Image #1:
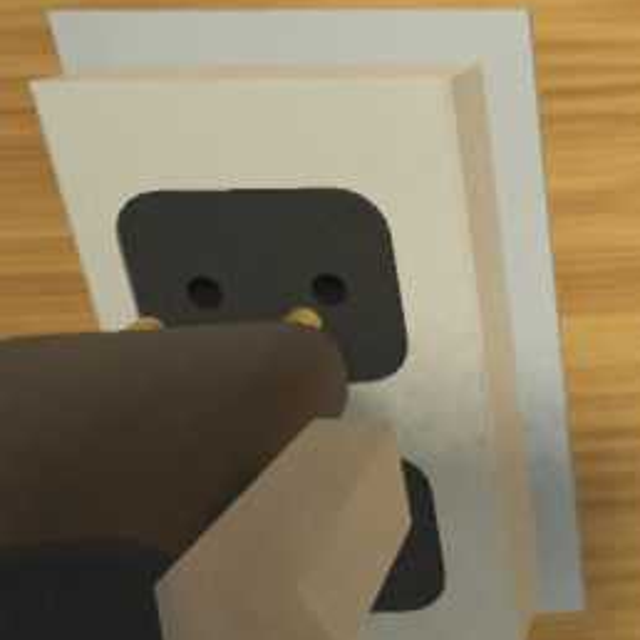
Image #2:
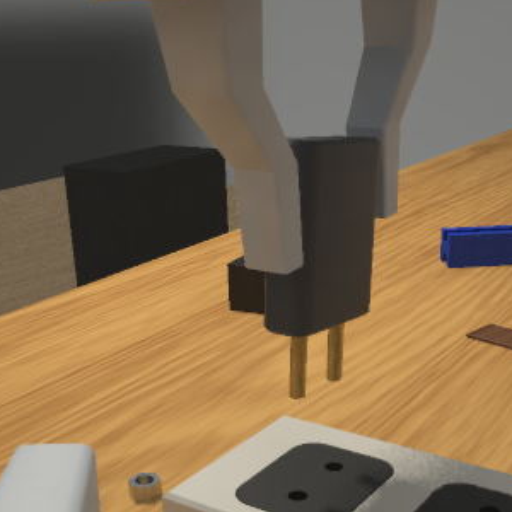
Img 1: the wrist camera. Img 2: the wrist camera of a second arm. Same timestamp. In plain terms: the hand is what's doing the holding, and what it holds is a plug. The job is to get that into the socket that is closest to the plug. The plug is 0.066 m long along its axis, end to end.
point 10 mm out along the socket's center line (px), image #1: (239, 313)
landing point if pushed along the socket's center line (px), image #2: (316, 469)
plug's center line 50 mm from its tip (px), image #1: (26, 528)
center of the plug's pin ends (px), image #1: (228, 326)
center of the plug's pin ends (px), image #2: (316, 388)

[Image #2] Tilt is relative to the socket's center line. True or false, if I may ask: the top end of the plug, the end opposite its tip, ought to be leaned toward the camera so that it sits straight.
True

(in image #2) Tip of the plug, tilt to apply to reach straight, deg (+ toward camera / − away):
-5°
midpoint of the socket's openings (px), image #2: (316, 480)
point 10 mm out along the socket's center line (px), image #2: (316, 448)

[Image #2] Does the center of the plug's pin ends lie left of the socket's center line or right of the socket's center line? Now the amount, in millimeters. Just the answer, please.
right, 0.2 mm
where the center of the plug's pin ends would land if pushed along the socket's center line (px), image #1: (300, 270)
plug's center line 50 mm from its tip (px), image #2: (324, 201)

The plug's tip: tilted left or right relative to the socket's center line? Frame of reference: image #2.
left

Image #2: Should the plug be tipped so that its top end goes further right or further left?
left
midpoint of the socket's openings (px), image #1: (267, 291)

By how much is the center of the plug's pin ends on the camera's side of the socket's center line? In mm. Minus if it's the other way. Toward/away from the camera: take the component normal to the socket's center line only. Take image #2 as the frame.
-6.6

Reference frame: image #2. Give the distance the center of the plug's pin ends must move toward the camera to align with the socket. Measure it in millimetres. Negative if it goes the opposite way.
6.6
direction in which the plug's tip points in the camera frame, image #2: [-0.03, 0.95, 0.30]

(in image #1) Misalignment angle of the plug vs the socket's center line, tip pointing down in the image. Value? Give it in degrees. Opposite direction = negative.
0

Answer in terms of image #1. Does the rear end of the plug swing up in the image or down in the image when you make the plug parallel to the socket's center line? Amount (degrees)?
0 degrees
